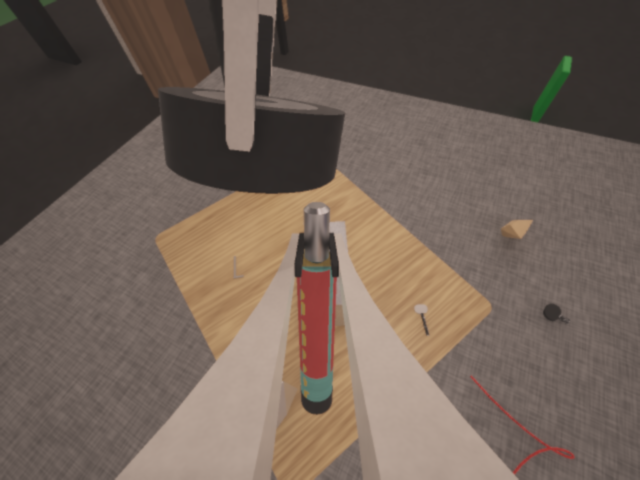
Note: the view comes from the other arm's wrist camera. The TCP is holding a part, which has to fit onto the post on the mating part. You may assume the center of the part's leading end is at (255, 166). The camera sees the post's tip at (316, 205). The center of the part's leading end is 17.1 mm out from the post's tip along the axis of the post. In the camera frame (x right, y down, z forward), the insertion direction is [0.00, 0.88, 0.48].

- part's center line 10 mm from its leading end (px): (256, 128)
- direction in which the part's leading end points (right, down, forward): [-0.13, 0.88, 0.45]
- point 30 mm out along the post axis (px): (316, 110)
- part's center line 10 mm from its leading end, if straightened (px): (251, 127)
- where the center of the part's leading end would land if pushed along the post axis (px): (261, 222)

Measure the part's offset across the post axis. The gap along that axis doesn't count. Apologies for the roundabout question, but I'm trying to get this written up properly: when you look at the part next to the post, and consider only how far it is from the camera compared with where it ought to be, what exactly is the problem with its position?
It's too close to the camera

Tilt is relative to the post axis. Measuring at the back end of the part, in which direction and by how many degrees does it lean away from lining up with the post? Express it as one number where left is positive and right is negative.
-7.5°

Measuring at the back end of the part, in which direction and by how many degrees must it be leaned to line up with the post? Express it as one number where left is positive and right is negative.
+7.5°

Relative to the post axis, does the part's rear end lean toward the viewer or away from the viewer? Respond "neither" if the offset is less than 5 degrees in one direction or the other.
neither
